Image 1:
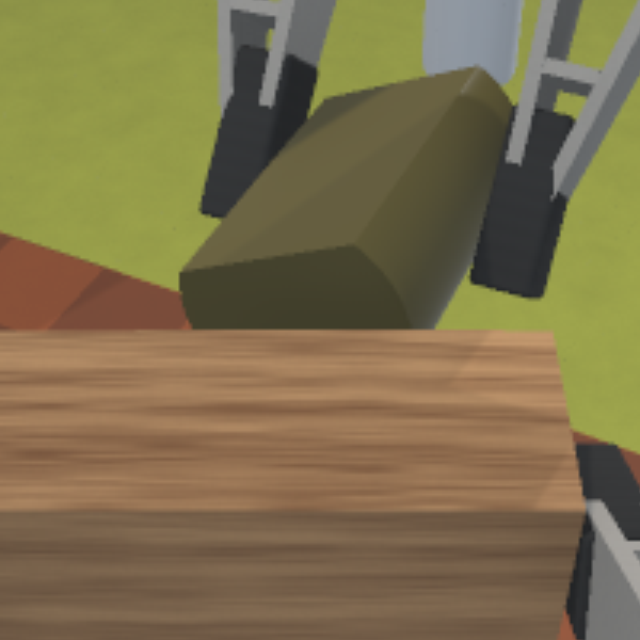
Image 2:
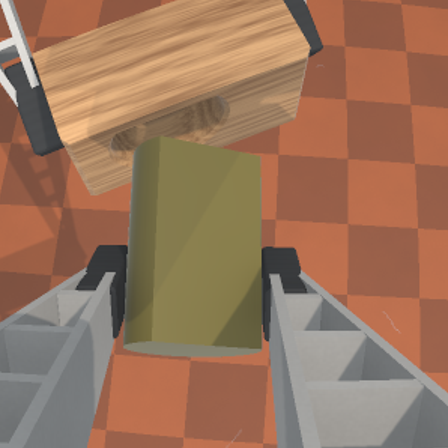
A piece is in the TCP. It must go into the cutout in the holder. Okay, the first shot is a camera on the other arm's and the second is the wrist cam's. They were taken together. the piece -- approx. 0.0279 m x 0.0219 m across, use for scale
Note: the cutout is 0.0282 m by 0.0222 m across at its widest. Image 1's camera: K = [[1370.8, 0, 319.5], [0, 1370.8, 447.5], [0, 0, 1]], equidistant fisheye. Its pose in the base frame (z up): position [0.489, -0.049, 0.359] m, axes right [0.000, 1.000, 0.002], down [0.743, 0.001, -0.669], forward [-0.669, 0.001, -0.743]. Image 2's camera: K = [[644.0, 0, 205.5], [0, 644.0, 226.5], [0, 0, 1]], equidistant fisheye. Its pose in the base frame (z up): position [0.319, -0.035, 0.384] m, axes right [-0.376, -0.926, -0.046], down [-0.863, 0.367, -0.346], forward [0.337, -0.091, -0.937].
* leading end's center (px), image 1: [292, 318]
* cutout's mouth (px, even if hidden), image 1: [316, 419]
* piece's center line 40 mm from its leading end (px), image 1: [419, 139]
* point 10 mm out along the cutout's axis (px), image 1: [316, 355]
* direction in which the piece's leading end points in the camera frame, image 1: [-0.39, 0.65, -0.65]
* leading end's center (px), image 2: [196, 159]
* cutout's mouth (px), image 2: [170, 132]
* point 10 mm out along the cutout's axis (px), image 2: [186, 168]
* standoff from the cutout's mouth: 11 mm
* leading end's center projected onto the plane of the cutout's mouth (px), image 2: [179, 119]
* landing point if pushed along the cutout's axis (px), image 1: [291, 386]
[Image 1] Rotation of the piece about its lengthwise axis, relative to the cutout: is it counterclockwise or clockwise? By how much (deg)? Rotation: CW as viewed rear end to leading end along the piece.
clockwise, 25 degrees
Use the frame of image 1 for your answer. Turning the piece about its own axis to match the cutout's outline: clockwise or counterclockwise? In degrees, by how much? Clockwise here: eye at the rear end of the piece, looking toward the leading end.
counterclockwise, 25 degrees
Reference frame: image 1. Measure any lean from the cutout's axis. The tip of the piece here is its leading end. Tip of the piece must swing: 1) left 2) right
2
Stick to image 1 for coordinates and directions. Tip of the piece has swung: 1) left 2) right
1
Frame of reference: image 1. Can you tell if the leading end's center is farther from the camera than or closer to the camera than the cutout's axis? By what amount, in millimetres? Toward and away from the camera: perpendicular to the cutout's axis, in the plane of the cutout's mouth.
closer, 5 mm
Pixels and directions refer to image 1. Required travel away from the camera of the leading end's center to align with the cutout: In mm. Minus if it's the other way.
5
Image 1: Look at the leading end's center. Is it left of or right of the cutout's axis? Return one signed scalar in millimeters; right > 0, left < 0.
-3
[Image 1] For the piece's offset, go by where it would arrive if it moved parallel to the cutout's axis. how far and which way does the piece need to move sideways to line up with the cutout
3 mm right
